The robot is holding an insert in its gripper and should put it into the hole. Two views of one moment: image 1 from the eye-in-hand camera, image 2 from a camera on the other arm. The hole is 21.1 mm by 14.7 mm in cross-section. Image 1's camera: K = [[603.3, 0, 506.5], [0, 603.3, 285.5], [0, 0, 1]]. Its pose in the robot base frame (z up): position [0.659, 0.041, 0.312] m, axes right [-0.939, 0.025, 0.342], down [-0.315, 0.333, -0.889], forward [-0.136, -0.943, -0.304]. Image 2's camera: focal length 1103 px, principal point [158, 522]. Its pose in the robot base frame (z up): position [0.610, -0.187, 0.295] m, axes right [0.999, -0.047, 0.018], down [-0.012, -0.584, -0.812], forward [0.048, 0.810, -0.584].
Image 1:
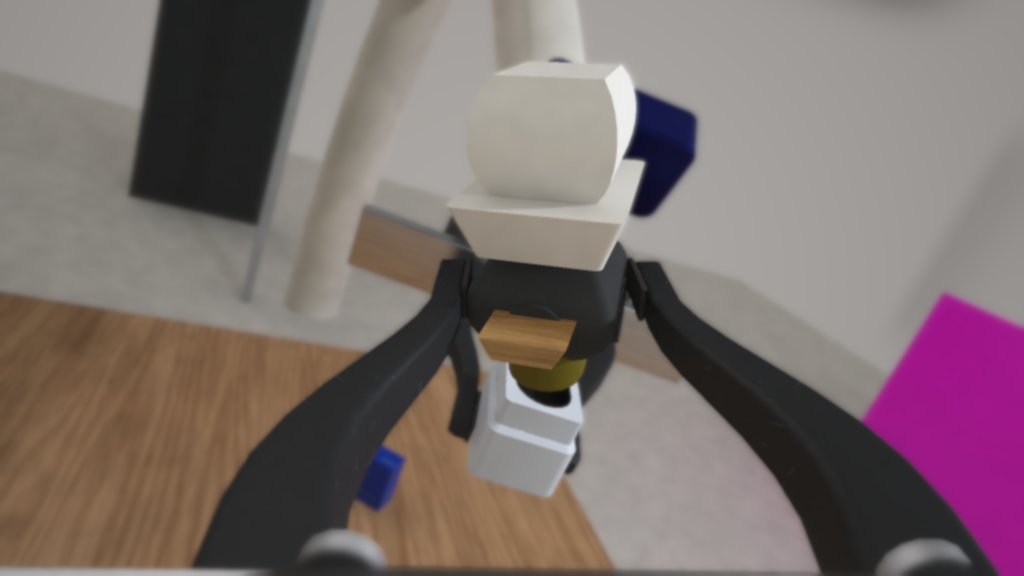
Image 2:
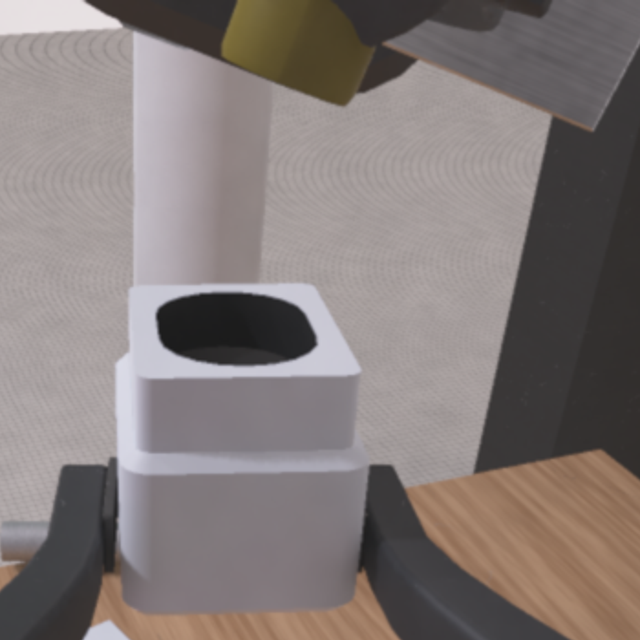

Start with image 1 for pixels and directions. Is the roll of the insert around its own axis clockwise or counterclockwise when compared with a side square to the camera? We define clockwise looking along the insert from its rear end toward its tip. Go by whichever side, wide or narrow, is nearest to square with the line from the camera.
Clockwise
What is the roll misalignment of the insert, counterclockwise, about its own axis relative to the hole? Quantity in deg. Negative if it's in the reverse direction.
-15
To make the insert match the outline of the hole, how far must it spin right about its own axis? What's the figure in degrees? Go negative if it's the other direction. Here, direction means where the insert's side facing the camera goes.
+15
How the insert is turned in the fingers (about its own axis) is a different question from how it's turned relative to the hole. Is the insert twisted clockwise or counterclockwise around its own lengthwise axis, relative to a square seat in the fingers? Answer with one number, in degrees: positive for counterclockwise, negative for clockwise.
-15
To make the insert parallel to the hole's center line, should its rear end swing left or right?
Right
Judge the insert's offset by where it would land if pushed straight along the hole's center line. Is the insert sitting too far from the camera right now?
No
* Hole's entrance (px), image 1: [543, 380]
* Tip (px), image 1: [549, 362]
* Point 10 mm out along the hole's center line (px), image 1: [558, 348]
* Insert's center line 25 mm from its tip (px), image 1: [554, 245]
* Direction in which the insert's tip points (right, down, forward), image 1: [-0.01, 0.90, 0.43]
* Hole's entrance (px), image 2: [234, 325]
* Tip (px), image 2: [286, 79]
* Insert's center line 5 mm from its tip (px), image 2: [306, 30]
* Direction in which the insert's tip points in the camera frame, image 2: [-0.35, 0.83, 0.44]
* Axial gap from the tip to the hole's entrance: 18.8 mm
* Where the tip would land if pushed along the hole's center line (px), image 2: [276, 255]
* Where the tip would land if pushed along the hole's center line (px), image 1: [515, 432]
